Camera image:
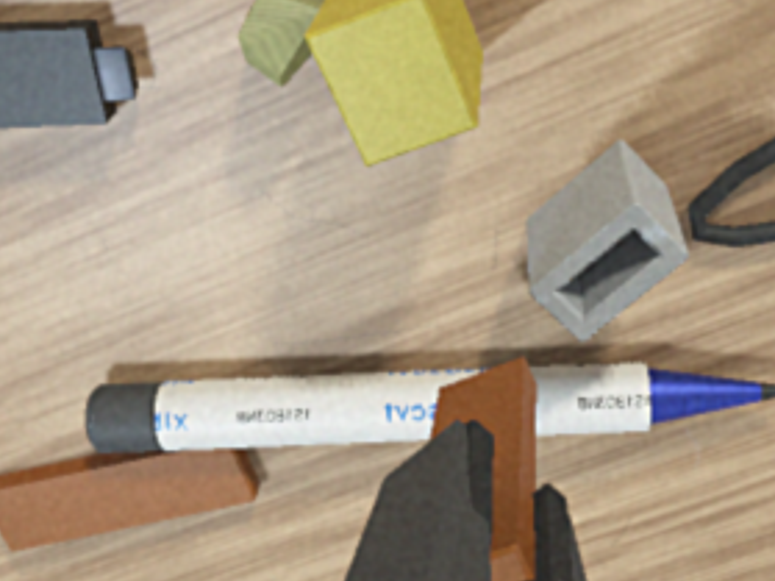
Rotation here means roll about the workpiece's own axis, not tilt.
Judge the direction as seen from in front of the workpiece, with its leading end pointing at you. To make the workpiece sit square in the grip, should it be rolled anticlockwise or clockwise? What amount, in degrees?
clockwise, 21.0 degrees
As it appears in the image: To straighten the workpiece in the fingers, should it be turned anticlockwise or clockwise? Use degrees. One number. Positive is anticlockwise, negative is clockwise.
21.0
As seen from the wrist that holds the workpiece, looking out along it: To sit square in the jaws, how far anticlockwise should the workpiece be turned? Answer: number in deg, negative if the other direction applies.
21.0
